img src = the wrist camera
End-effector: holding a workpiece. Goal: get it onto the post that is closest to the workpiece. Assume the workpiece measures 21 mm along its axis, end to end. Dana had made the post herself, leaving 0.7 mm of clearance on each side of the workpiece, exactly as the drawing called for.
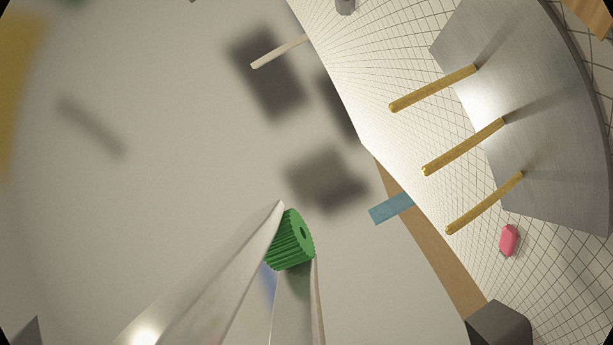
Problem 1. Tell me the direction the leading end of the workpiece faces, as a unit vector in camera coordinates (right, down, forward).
[0.88, -0.45, -0.14]
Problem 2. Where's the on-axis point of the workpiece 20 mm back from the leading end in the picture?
(272, 245)
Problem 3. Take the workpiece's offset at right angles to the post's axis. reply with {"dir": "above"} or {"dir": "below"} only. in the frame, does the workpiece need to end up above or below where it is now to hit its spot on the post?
{"dir": "below"}
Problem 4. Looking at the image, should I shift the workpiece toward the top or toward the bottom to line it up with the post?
Shift it toward the bottom of the image.
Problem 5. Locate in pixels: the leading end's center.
(303, 232)
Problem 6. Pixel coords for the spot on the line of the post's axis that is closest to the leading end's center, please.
(303, 234)
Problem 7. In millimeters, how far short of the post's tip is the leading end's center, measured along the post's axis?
71.8 mm
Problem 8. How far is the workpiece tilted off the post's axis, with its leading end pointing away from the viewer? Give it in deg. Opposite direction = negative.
0
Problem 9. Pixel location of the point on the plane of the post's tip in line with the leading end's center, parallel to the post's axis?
(421, 171)
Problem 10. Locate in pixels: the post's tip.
(422, 172)
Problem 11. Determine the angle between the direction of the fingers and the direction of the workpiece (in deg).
90 deg
